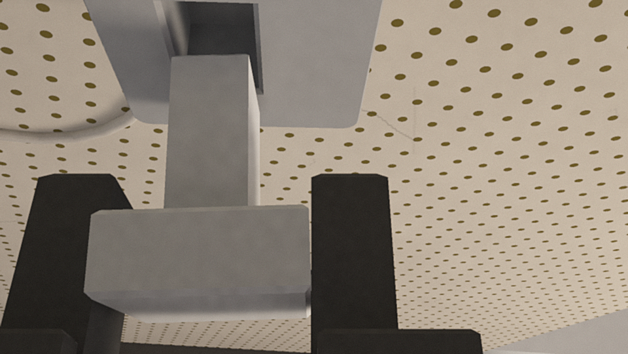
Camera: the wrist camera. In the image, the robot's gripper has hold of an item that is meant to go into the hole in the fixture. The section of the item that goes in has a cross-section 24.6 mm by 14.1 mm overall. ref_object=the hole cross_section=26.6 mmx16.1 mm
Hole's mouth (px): (214, 52)
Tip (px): (219, 85)
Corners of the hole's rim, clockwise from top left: (159, 4), (252, 7), (258, 92), (183, 90)
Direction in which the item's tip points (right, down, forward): [-0.03, -0.94, 0.34]
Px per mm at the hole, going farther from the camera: 3.1
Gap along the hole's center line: 3 mm
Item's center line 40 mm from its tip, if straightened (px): (204, 277)

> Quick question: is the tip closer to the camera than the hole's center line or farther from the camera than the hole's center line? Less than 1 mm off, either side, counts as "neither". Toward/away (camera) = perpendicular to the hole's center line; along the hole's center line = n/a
Farther

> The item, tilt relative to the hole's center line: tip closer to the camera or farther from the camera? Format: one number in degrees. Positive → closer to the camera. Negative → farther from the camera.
5

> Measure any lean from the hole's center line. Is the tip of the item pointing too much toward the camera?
Yes

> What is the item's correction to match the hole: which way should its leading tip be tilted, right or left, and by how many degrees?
Right, 3 degrees

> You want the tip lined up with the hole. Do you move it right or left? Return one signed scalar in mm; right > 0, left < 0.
-2

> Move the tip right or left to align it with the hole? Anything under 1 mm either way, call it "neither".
Left

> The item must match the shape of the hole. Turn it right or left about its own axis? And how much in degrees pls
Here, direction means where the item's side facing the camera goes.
Right, 2°

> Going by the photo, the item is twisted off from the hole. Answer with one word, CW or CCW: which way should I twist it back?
CW

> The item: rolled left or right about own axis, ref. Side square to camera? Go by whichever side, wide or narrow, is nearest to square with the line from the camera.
Left
